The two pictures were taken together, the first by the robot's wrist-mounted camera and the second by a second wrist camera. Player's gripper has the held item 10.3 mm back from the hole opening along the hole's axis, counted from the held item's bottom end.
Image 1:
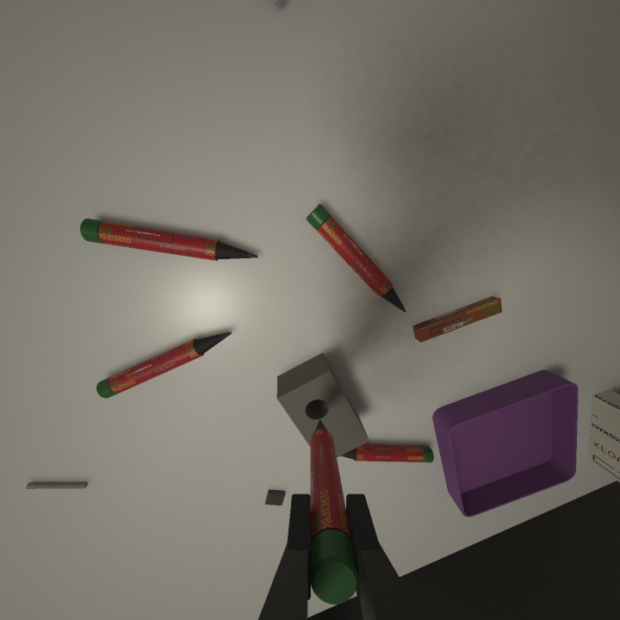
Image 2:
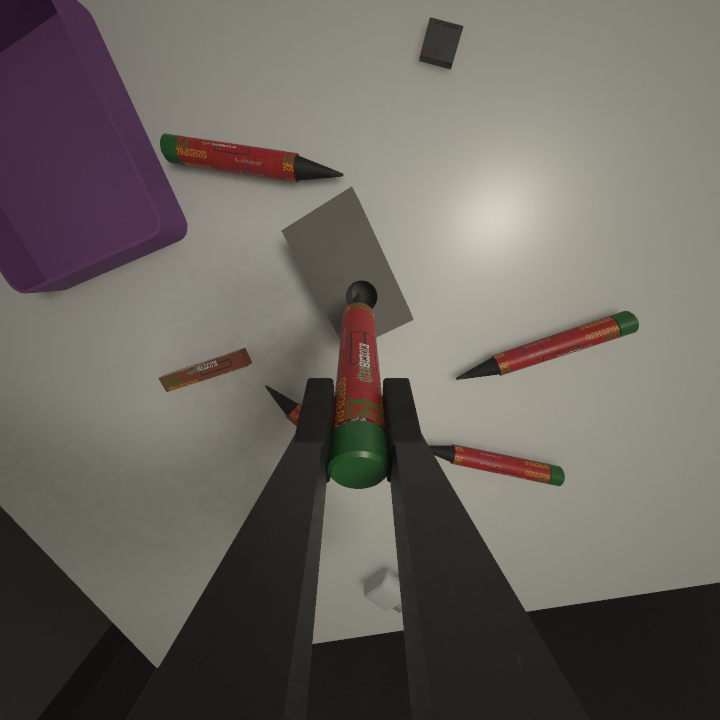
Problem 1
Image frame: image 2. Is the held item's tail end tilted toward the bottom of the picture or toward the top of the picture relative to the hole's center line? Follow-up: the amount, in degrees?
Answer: 16.7° down
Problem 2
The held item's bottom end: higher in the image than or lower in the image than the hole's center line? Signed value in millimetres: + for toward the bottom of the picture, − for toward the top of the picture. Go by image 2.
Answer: -2.8
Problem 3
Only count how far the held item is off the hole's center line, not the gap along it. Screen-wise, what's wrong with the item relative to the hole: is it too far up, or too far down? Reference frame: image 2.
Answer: It's too far up on the screen.
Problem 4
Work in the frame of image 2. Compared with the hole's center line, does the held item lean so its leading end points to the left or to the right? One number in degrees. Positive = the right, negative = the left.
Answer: -6.3
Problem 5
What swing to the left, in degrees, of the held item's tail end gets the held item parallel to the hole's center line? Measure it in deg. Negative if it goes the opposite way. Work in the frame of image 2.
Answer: 6.3
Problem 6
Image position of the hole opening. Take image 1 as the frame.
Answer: (317, 409)
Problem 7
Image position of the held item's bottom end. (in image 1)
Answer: (320, 420)
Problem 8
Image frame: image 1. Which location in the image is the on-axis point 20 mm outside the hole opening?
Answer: (320, 426)
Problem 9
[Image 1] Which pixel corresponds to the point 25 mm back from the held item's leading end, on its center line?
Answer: (321, 436)
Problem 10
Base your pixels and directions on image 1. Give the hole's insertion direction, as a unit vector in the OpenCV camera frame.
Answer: [-0.12, -0.29, 0.95]
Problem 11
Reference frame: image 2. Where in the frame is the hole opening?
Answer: (361, 296)
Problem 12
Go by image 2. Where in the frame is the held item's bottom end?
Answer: (358, 294)
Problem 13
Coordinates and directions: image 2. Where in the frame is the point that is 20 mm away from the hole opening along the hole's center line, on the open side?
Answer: (357, 300)
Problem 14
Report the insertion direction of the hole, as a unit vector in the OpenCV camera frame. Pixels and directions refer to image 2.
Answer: [0.11, -0.32, 0.94]
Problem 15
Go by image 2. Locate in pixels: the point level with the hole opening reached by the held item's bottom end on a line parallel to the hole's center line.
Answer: (360, 292)
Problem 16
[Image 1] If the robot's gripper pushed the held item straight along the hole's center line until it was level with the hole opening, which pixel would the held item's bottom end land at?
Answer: (318, 412)
